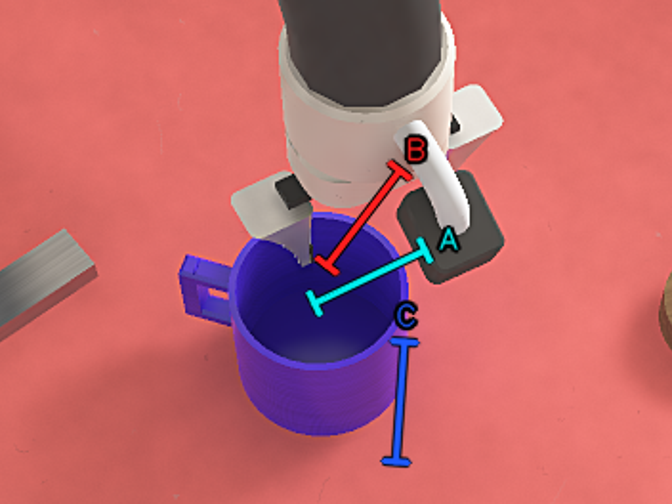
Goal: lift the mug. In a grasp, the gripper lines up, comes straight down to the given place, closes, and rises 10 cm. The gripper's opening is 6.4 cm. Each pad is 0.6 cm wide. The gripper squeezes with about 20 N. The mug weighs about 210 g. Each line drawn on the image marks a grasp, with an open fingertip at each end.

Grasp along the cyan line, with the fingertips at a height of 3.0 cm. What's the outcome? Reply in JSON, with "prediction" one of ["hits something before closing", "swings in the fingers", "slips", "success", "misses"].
{"prediction": "success"}
